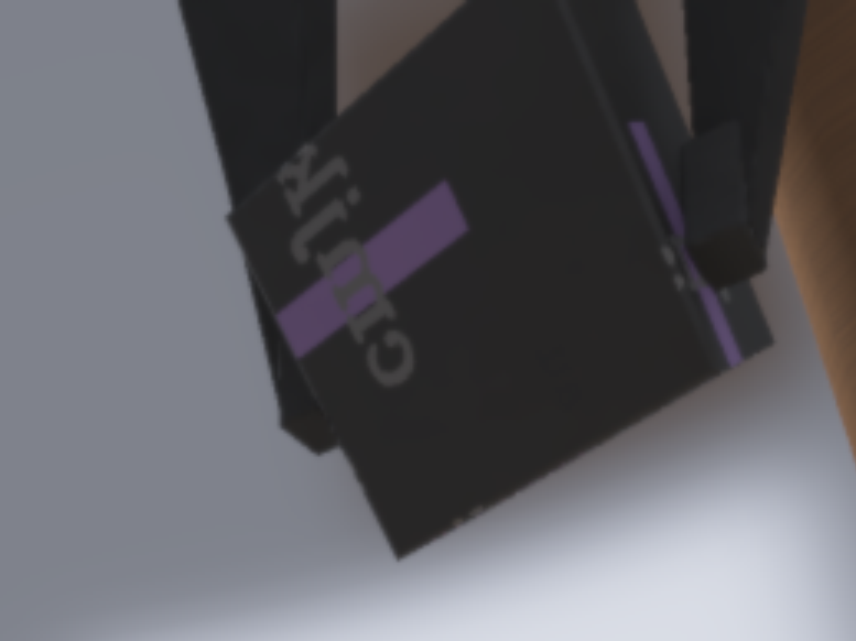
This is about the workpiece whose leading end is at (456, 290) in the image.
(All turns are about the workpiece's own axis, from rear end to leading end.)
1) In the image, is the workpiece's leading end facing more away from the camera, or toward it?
toward
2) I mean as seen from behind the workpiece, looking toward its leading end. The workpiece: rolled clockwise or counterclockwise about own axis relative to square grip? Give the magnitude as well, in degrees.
10° clockwise
